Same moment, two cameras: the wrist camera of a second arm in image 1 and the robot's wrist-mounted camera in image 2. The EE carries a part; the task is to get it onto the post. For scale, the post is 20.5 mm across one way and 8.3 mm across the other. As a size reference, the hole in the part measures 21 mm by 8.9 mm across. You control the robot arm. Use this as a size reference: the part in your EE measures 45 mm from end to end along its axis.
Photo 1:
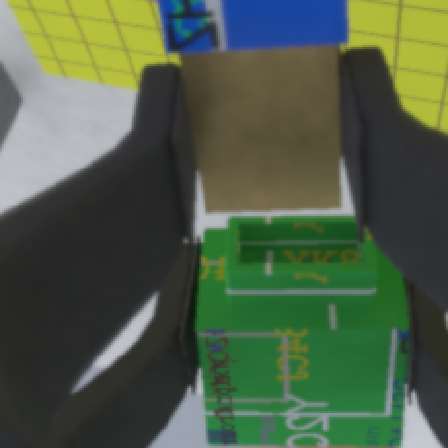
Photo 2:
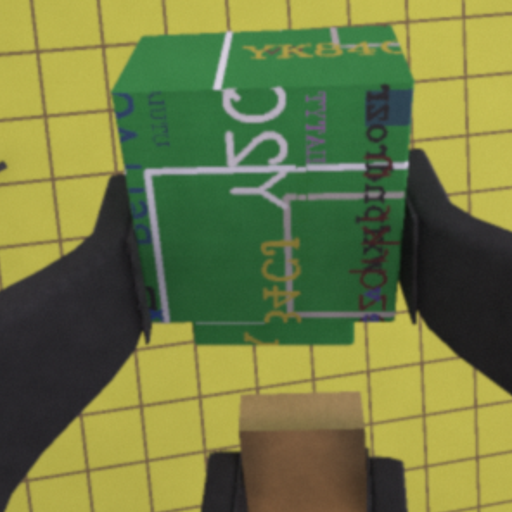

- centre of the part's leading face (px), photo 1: (299, 242)
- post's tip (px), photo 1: (273, 191)
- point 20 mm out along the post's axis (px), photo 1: (281, 275)
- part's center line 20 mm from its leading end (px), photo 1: (300, 315)
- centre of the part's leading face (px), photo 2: (273, 320)
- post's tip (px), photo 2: (300, 410)
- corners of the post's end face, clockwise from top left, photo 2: (240, 394), (360, 391), (365, 428), (238, 431)
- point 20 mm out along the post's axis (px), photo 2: (293, 315)
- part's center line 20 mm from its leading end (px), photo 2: (269, 215)
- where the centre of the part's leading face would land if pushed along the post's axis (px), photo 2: (280, 395)
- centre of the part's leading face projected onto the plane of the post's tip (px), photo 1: (294, 173)

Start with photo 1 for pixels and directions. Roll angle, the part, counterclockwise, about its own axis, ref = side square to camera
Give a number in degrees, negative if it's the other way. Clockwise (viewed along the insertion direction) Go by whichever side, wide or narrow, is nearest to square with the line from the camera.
-1

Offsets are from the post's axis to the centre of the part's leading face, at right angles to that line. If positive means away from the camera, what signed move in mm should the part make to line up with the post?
-4 mm

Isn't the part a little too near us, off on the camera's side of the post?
No

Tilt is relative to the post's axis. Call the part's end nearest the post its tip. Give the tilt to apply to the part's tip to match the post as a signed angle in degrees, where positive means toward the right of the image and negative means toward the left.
-2°

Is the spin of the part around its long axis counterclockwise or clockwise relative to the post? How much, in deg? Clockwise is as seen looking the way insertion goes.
0°

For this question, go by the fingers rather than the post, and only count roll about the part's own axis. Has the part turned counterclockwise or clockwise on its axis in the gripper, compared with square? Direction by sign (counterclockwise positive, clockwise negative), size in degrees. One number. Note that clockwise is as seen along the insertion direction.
-4

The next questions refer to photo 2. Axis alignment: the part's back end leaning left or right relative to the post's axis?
right
